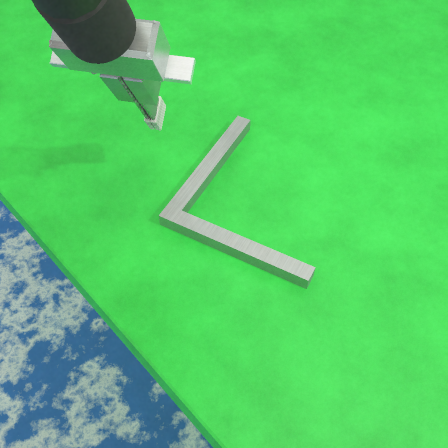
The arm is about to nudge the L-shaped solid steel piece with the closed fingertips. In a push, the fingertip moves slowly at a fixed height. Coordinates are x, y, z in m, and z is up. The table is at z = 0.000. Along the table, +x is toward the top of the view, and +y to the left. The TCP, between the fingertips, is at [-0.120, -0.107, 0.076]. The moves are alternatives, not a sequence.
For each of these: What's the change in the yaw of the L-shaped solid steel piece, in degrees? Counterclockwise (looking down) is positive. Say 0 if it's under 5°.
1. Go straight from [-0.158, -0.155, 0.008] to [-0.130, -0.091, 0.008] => 0
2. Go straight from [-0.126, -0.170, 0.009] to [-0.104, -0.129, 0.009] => 15
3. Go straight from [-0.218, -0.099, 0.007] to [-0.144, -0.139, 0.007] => -25
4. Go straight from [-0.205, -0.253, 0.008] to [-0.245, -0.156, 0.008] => -36
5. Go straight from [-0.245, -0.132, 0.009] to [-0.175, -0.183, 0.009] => 18
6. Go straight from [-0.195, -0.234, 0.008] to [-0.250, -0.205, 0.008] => -21
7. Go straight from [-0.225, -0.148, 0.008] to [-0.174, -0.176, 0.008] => 13
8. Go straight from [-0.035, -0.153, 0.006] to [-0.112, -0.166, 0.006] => -13
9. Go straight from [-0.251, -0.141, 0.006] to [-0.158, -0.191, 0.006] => 24
